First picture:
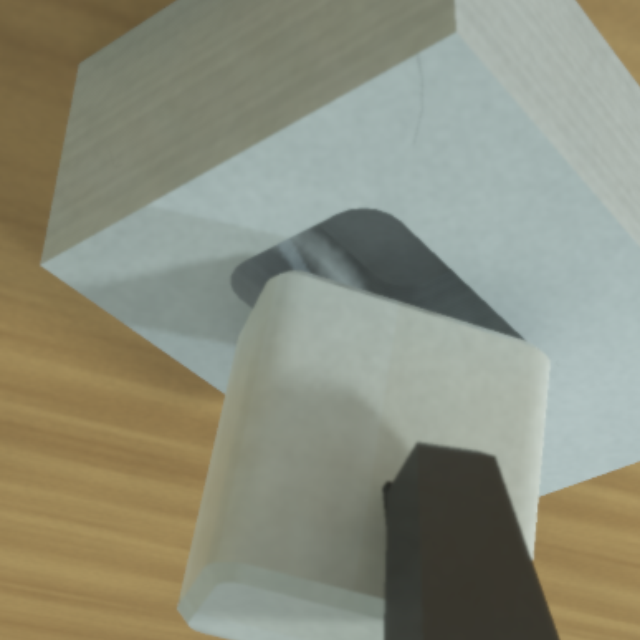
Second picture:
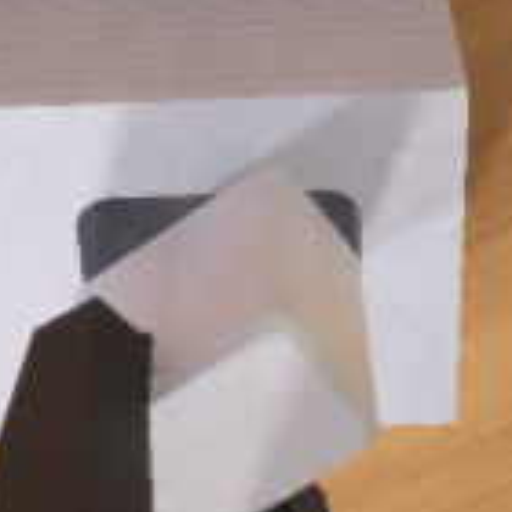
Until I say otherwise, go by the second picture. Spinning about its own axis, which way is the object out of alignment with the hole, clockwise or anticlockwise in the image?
It's out anticlockwise.
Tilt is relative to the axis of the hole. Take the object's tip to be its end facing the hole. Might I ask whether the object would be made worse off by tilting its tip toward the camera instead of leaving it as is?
No
